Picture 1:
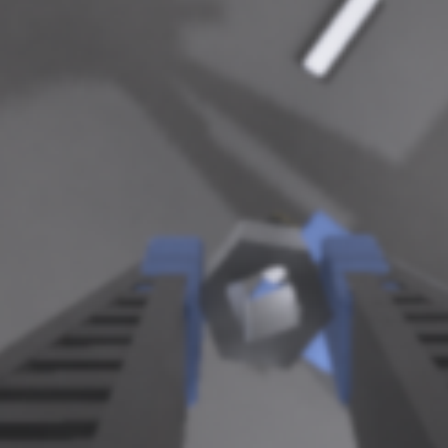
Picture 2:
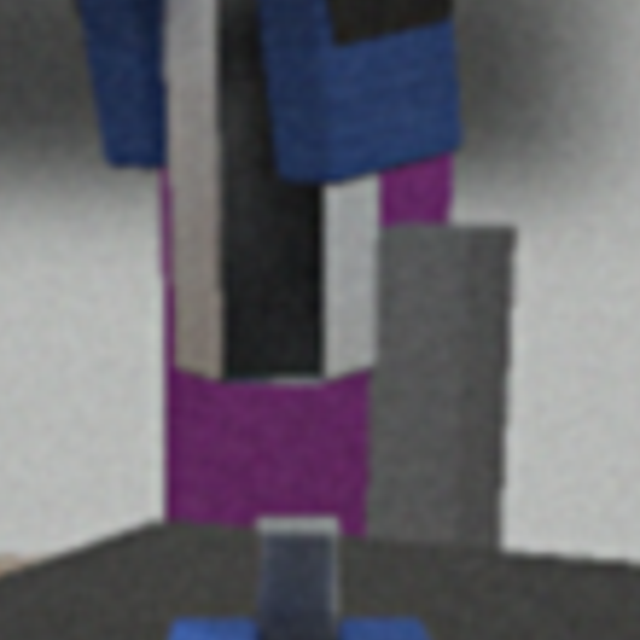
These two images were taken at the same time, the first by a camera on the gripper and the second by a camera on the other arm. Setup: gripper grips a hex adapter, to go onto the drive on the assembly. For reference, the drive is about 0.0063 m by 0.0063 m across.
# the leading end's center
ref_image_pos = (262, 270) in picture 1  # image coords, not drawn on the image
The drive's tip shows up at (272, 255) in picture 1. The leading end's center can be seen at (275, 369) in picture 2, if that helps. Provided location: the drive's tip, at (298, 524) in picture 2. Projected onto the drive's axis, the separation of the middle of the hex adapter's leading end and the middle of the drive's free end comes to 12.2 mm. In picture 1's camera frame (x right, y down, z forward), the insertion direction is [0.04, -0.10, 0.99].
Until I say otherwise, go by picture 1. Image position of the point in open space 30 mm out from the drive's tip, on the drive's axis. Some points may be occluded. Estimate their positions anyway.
(268, 267)
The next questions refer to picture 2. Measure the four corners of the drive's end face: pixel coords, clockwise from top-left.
(258, 517), (336, 517), (339, 532), (258, 532)
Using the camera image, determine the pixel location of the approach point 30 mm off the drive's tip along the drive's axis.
(301, 128)
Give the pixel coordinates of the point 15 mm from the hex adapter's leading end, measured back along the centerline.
(273, 167)
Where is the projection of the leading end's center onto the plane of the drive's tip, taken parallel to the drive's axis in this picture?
(274, 524)
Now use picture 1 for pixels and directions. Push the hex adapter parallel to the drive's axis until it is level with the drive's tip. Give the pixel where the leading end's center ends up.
(264, 265)
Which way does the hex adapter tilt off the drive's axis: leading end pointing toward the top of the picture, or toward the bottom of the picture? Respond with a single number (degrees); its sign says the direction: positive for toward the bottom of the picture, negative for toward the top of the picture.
-2
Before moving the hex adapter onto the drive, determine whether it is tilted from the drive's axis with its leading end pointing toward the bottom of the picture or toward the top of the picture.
up
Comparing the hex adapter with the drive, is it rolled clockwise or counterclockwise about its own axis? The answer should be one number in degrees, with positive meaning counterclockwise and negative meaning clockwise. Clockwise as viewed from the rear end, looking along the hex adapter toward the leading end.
-31
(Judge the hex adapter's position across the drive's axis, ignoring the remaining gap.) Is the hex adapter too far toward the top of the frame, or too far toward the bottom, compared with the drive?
Too far toward the bottom
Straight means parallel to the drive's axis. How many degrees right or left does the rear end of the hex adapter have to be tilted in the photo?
2° left.
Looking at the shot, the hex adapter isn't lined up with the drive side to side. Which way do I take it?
Right
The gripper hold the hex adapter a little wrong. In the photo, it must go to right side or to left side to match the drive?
Right side
